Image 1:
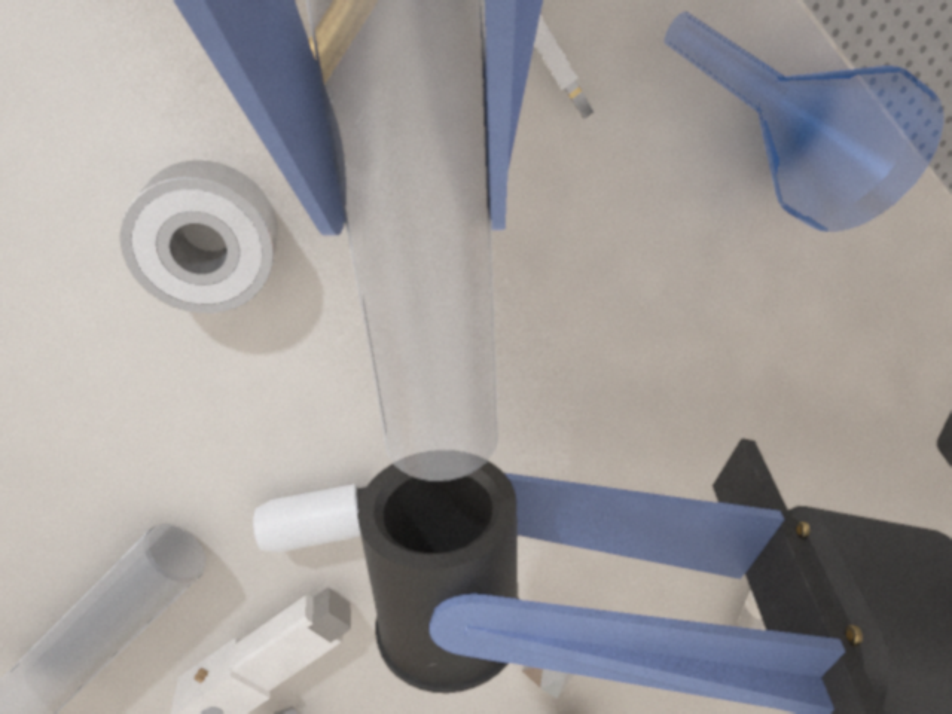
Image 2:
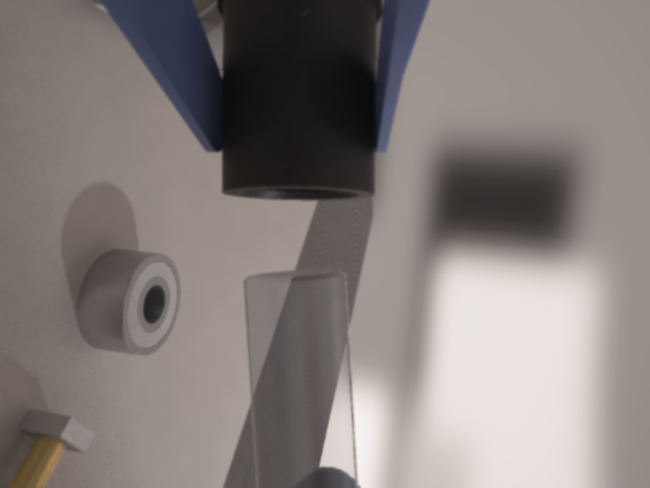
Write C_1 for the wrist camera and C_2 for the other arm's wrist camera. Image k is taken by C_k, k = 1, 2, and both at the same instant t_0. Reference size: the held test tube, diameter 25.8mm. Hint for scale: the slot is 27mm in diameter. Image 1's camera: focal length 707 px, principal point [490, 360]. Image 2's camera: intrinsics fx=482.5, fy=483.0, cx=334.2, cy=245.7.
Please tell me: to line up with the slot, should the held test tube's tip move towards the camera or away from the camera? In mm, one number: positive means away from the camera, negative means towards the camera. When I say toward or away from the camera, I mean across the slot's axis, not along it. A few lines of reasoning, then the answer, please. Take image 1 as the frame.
Image 1: leading end at [442, 440], slot at [437, 504]
Image 2: leading end at [294, 273], slot at [298, 194]
Let g be the gap along the axis, d the offset away from image 1's camera, and s the offset to the right in image 1
s ≈ 2.6 mm
In image 1 it looks 14.1 mm out along the axis: 0.69 g + 0.72 d - 0.01 s = 14.1
In image 2 it looks 19.7 mm out along the axis: 1.0 g + 0.02 d - 0.09 s = 19.7
Solving: g = 19.9 mm, d = 0.5 mm
Answer: -0.5

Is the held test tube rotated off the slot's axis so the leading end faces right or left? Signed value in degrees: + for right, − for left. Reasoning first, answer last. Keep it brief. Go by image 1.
Leading end at [442, 440]
50 mm back along its center line: [422, 248]
If it were straight, that would be at [423, 239]
The difference has a component of 2.6 px left
At about 5.42 px/mm, that's 2.6 / 5.42 = 0.5 mm
Its rear end leans asin(0.5 / 50) = 1° that way, so its leading end points right
Answer: 1

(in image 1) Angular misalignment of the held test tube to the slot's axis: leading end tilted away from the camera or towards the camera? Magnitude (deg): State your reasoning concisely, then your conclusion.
If it were straight, the held test tube would be seen about 49° from end-on
It's seen about 44° from end-on
Its rear end leans 49 - 44 = 5° towards the camera, so its leading end points away from the camera
Answer: Away, 5°

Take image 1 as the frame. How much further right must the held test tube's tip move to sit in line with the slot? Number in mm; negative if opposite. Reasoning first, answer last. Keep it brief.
Leading end at [442, 440], slot at [437, 504]
Gap along the axis ≈ 20.0 mm
Pushed straight in, it lands at [447, 501]
Its miss has a component of 10.7 px right
Scale that way ≈ 4.11 px/mm
Offset = 10.7 / 4.11 = 2.6 mm
Answer: -2.6
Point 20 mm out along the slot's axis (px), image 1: [430, 442]
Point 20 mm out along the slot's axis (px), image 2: [298, 272]
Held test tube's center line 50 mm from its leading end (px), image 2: [306, 468]
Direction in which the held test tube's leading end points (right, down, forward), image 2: [-0.06, -1.00, -0.02]
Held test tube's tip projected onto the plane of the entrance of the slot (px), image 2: [295, 193]
